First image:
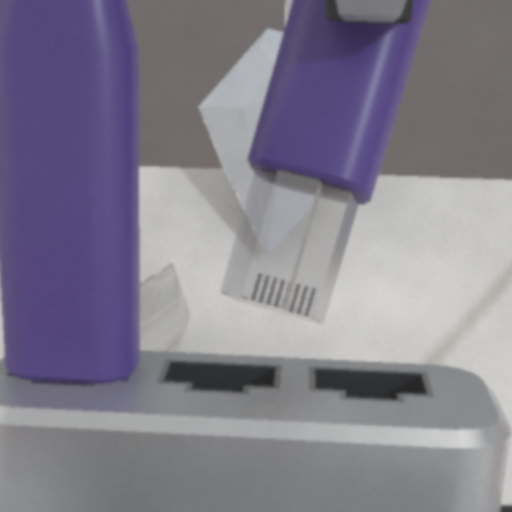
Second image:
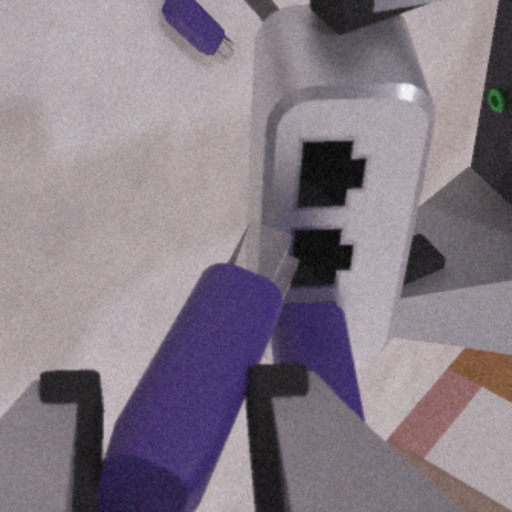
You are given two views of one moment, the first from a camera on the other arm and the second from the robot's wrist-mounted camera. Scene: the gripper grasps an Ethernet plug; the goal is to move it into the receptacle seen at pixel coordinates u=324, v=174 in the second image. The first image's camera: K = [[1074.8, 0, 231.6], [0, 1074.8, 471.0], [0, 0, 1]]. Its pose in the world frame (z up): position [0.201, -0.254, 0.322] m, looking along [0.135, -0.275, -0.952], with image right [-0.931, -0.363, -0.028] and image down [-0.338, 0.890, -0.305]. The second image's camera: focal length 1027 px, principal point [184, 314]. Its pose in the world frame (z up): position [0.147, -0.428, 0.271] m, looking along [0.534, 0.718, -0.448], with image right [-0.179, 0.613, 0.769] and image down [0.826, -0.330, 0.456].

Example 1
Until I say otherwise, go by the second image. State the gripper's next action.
Tilt the Ethernet plug's tail end 16° right and 17° away from the camera, pivoting on its tip. Turn it 14° counterclockwise, as seen from its tail end. Move the Ethernet plug 11.2 mm right and 9.6 mm toward the camera. Then push it straight in.
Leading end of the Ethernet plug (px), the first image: [272, 309]
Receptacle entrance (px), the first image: [369, 381]
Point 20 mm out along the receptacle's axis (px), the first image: [385, 200]
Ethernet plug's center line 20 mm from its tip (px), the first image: [320, 143]
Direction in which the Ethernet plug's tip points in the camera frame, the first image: [-0.28, 0.96, 0.09]
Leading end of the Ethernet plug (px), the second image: [260, 258]
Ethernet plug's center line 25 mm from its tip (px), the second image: [215, 349]
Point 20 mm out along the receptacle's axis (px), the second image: [343, 270]
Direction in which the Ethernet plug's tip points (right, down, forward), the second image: [0.30, -0.52, 0.80]
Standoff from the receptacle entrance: 5.3 mm
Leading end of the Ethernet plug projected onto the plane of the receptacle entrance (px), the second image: [257, 235]
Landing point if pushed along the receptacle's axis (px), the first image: [270, 351]

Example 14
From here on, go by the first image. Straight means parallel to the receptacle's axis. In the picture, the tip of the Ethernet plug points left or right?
left

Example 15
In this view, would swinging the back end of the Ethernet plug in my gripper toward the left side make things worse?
No

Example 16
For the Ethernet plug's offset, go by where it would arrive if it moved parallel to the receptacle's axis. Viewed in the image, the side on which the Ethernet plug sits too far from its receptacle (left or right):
Left

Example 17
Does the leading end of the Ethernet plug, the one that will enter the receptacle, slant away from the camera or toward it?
toward

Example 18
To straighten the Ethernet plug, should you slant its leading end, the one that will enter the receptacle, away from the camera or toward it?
away
